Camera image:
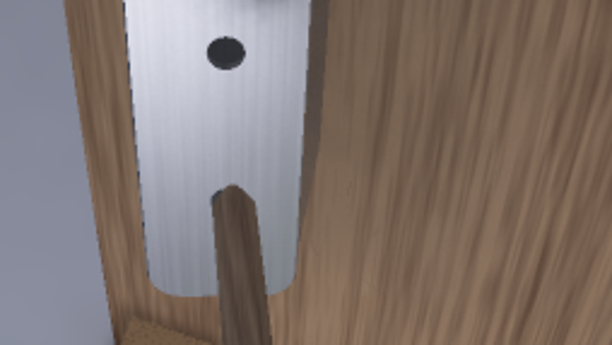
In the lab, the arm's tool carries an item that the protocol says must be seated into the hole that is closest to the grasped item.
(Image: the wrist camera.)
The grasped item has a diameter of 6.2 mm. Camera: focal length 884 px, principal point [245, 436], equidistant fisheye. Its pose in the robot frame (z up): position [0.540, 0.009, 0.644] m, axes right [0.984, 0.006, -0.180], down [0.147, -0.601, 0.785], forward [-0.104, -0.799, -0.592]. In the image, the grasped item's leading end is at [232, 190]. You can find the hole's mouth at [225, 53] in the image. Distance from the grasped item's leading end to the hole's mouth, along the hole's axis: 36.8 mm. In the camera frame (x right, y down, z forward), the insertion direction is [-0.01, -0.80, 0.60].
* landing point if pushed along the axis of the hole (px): [232, 67]
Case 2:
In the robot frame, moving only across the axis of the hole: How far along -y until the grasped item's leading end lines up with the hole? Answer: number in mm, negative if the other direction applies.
-2.8
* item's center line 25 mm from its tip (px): [245, 325]
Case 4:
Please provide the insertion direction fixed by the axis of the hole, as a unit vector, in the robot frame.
[-0.19, 0.00, -0.98]
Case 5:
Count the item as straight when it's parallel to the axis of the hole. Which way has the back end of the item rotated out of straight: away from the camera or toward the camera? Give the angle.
Away from the camera, 5.5°
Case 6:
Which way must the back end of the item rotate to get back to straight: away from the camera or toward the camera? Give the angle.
Toward the camera, 5.5°
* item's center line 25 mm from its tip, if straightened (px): [232, 312]
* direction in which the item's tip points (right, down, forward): [-0.08, -0.85, 0.52]
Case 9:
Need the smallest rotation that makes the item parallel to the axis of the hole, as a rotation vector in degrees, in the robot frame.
[-5, -4, 1]
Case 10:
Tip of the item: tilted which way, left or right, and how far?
4.0° to the left
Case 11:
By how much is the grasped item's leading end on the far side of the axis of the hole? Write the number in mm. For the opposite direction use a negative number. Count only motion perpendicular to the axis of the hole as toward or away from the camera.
2.8
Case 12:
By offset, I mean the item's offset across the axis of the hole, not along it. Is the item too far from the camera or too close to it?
Too far from the camera, by 2.8 mm.
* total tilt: 6.8°
